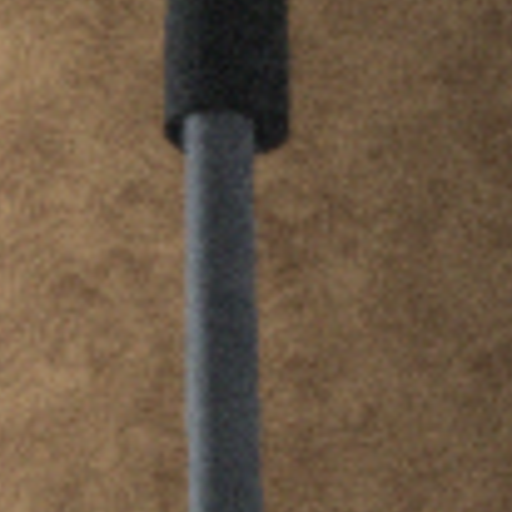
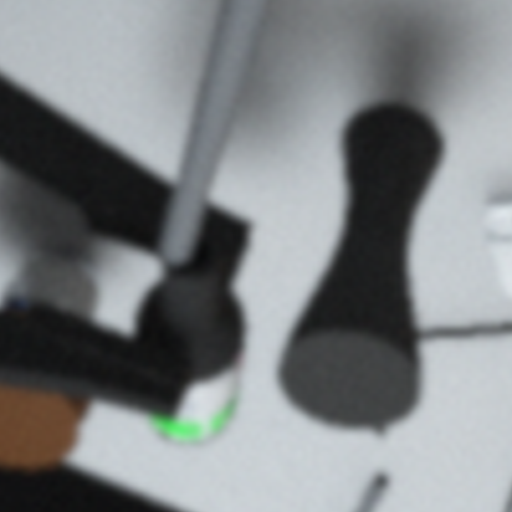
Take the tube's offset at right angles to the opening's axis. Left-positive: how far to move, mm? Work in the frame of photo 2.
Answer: -3.0 mm

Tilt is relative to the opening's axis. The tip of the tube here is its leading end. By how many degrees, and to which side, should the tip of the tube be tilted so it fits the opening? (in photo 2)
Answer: 6° to the right

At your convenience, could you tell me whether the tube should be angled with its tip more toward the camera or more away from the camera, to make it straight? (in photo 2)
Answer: Toward

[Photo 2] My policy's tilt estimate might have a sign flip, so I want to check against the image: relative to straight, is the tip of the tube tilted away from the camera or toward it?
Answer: The tip is tilted away from the camera.

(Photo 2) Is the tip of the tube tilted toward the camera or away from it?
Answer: away
